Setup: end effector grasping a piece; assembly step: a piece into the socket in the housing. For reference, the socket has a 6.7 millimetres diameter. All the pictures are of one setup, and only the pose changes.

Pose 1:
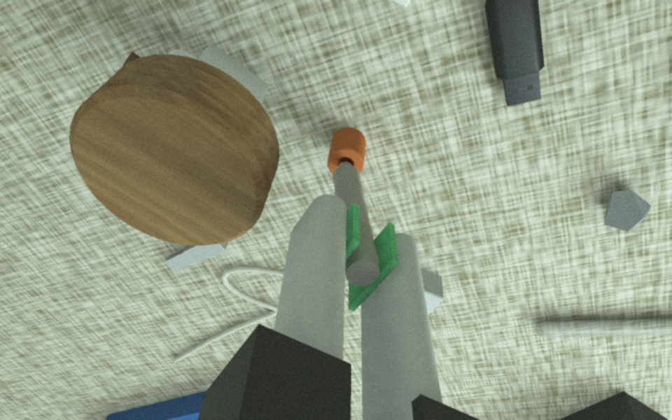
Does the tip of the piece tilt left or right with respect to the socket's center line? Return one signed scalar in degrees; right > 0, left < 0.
-9

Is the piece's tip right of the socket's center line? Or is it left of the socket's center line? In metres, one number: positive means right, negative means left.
-0.0001

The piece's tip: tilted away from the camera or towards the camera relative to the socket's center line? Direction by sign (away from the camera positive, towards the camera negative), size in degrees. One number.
5

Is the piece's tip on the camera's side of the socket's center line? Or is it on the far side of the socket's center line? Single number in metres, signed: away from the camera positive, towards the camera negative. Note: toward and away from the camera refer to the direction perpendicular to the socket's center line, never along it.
0.0001
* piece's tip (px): [344, 167]

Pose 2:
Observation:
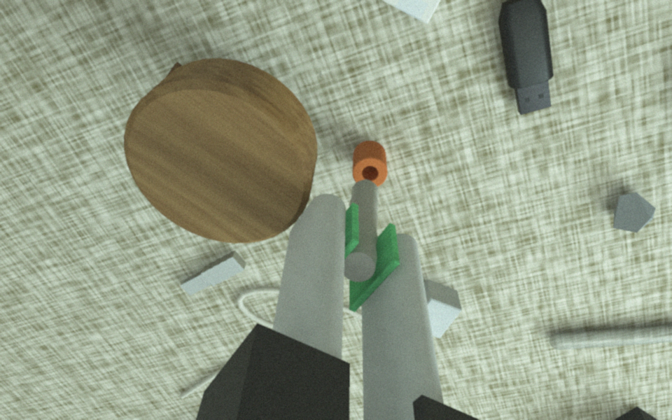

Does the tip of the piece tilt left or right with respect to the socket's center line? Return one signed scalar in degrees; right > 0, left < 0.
2

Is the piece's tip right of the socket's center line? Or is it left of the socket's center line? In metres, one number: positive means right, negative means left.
-0.0017

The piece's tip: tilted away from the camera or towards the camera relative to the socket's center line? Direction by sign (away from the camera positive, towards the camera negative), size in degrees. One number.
7

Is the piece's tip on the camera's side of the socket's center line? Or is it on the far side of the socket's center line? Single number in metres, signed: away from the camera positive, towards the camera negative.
0.0009
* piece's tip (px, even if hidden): [365, 185]

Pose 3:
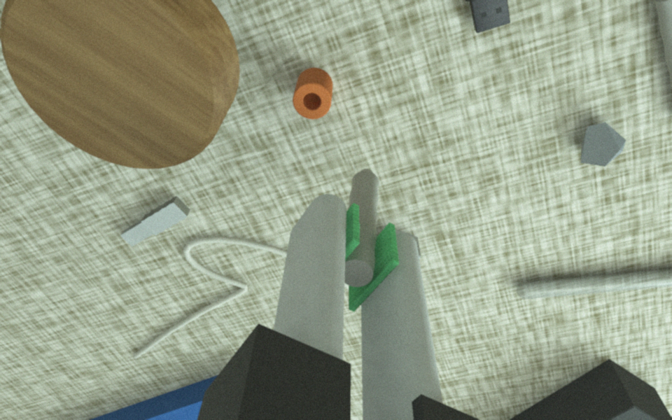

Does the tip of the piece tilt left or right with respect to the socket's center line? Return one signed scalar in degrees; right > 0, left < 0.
4

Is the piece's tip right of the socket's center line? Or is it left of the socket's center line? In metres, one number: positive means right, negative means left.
0.0224

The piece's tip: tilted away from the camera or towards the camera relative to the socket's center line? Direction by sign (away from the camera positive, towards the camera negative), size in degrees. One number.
3

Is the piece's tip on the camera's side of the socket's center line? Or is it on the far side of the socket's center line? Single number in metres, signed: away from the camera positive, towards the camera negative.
0.0267
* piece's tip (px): [366, 173]

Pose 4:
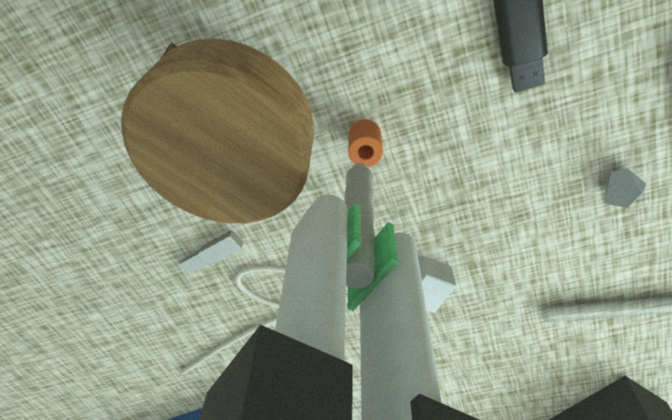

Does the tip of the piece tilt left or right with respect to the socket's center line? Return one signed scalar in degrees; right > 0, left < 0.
1

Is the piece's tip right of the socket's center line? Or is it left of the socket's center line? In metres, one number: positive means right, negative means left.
-0.0024

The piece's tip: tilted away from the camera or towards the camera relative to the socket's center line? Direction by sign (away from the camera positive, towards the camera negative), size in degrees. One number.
0

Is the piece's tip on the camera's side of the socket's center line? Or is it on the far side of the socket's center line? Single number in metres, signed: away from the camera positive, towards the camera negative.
-0.0007
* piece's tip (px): [359, 167]

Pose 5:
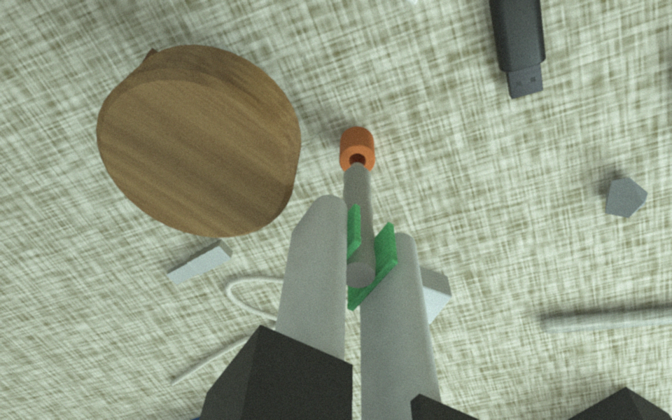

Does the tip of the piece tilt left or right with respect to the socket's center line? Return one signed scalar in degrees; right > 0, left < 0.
0

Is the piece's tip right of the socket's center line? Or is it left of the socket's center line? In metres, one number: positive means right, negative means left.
0.0000

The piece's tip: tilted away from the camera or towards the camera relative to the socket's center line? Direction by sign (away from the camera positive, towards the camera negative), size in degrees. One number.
0

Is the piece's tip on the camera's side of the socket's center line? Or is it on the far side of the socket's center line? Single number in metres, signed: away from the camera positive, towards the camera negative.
0.0000
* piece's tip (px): [357, 167]

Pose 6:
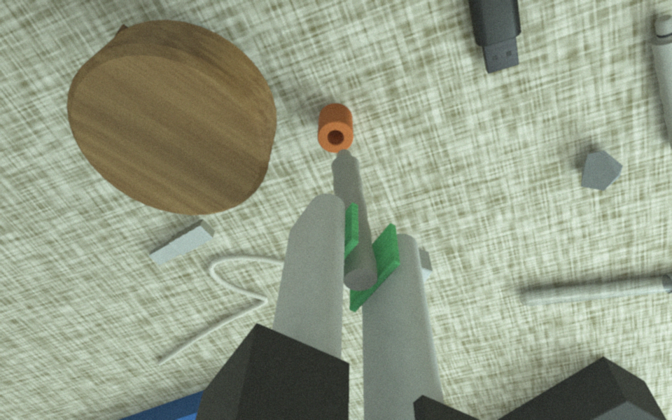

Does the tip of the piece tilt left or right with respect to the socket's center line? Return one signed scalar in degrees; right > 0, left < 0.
-4

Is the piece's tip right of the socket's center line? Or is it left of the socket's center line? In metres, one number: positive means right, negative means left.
0.0033

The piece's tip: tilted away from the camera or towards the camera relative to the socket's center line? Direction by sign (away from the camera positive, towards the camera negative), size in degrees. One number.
-5

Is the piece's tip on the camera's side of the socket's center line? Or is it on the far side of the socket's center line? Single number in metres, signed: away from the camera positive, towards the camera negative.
0.0010
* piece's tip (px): [343, 154]

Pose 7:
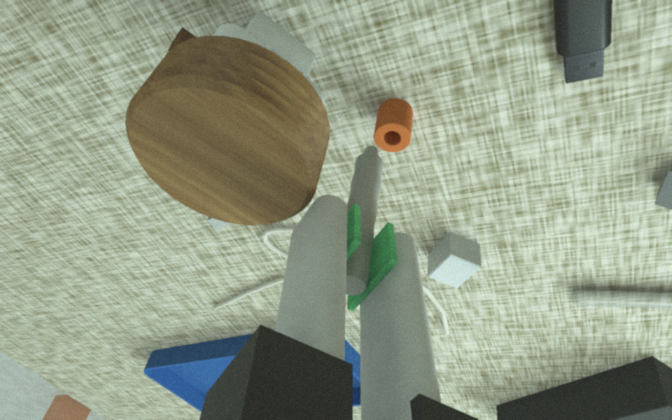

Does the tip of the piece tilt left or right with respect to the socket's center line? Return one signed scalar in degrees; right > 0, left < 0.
0

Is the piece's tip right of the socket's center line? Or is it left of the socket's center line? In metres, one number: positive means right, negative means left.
-0.0070

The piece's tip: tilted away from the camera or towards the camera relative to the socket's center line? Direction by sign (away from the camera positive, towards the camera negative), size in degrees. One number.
0

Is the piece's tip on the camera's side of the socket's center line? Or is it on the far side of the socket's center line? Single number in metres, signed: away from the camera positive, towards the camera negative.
0.0007
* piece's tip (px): [371, 150]

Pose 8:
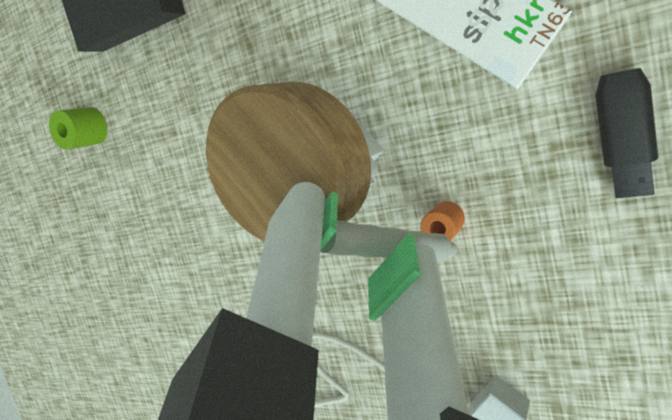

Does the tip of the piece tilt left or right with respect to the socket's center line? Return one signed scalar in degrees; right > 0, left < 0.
24

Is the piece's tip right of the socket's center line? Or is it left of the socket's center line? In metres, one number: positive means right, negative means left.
0.0090

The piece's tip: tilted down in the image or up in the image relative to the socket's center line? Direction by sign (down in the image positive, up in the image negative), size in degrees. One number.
18

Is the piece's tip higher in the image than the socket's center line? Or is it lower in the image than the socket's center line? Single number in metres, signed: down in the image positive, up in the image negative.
0.0033
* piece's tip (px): [452, 249]
